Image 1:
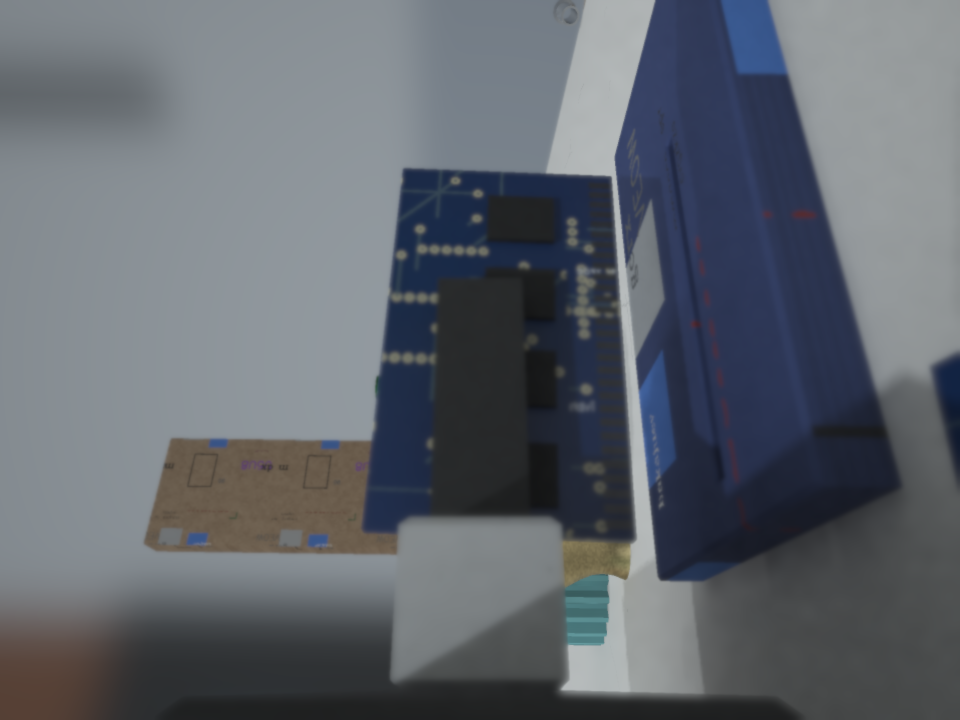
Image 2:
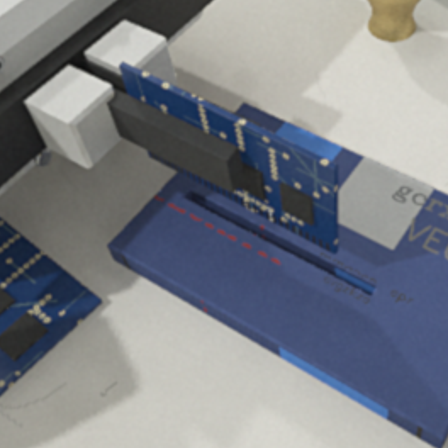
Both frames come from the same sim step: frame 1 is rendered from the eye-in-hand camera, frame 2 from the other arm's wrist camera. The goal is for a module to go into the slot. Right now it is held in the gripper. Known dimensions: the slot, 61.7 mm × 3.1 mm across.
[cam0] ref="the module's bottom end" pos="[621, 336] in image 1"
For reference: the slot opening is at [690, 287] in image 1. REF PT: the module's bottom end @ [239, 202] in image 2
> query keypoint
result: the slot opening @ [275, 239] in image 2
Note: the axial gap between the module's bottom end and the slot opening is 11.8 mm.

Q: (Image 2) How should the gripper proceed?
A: Move the module 7.7 mm right and 5.7 mm closer to the camera. Then push it straight in.
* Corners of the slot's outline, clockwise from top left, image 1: [670, 133], [723, 476], [716, 482], [665, 146]
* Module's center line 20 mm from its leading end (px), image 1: [487, 330]
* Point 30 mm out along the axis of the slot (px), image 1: [499, 284]
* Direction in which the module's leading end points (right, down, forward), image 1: [1.00, 0.04, 0.00]
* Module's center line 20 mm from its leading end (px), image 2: [230, 153]
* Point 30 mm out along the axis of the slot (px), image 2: [264, 169]
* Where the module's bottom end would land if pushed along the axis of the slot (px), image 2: [244, 227]
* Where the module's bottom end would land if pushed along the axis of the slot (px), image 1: [701, 337]
